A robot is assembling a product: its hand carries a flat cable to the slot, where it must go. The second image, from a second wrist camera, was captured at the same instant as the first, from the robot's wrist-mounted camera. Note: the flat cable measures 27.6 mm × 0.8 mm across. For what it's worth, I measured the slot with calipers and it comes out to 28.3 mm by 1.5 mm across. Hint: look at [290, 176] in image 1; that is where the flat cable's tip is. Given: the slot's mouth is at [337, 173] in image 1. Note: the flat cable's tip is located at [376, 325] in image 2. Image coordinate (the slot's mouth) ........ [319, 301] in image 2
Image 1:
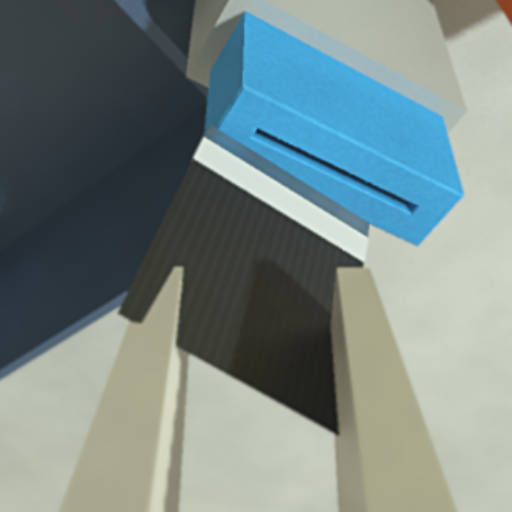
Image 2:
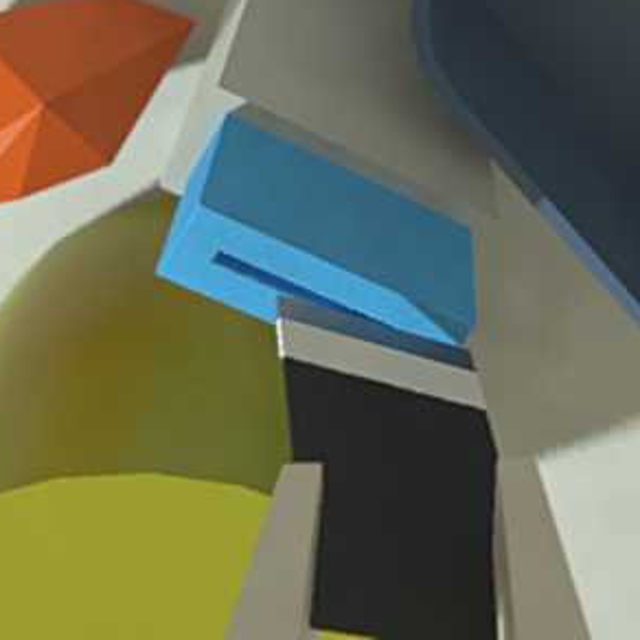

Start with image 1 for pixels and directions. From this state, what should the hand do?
Swing the flat cable's back end 9 degrees to the right and 7 degrees further from the camera, pivoting on its tip. Shift the flat cable 6.9 mm to the right and 2.2 mm further from the camera. Then guide it straight in.
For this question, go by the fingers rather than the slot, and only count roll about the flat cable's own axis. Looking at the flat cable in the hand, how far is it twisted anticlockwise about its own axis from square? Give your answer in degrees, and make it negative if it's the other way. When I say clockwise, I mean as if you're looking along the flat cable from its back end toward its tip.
-30
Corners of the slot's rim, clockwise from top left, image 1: [257, 129], [416, 206], [411, 213], [252, 137]
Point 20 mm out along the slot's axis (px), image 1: [346, 262]
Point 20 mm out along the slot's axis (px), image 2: [305, 414]
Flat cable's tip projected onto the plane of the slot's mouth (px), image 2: [376, 310]
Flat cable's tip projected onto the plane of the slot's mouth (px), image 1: [290, 164]
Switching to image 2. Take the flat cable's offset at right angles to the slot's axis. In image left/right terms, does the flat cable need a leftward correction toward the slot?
Yes
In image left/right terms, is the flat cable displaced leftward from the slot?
No
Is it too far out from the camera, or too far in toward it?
Too far out from the camera, 0.9 mm.
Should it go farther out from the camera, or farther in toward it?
Farther in toward the camera, 0.9 mm.
